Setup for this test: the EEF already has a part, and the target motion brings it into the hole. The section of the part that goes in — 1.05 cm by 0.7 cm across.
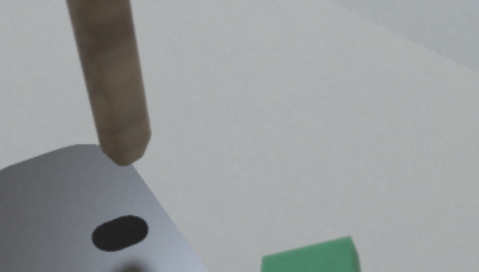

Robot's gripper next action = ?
Swing the part's top 4° right, pivoting on its bottom. Twist it 12° clockwise, as seen from its top. Move the part 3.8 mm left and 2.6 mm towards the camera. Then slide it straight in.
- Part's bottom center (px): (129, 156)
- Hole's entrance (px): (120, 233)
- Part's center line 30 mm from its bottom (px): (100, 9)
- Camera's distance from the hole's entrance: 15.1 cm
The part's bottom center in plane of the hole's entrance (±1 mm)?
No
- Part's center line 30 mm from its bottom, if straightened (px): (112, 10)
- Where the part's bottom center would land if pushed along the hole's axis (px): (136, 222)
